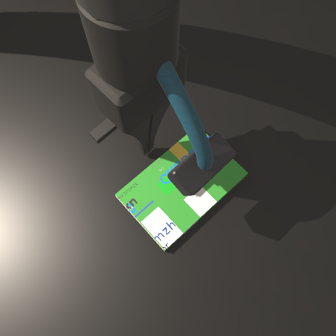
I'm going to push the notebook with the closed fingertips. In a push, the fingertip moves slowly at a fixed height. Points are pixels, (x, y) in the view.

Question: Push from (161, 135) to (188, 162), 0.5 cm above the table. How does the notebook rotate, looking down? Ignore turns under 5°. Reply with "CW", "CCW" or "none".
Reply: CW
